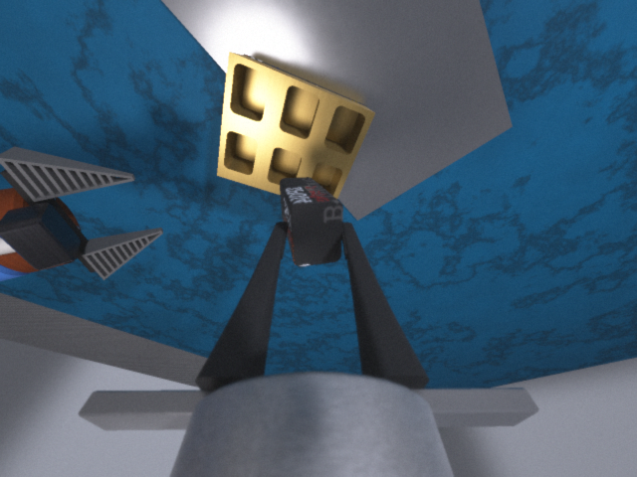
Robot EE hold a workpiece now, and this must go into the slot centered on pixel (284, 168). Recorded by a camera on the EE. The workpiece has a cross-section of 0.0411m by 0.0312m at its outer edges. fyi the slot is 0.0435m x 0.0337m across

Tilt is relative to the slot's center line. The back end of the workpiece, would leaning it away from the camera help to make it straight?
Yes
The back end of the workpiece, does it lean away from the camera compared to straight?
No
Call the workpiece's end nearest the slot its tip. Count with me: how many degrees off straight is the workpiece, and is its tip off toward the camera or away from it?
15 degrees, away from the camera.
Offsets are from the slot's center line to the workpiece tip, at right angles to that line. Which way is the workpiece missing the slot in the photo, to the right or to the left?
It's missing it to the right.
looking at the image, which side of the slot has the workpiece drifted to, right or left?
right
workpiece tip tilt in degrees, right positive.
-8
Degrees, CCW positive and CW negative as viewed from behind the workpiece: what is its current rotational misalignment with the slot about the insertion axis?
19°
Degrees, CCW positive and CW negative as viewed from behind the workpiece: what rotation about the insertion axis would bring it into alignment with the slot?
-19°
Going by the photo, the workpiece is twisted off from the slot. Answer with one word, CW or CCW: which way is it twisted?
CCW
